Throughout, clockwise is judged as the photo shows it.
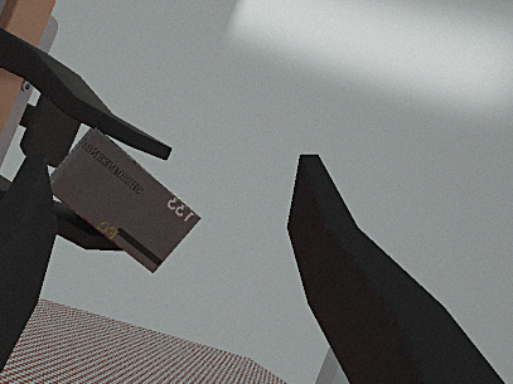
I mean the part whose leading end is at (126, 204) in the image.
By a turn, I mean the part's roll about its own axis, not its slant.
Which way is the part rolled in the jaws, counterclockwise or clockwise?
clockwise

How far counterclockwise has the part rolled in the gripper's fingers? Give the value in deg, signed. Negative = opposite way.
-16
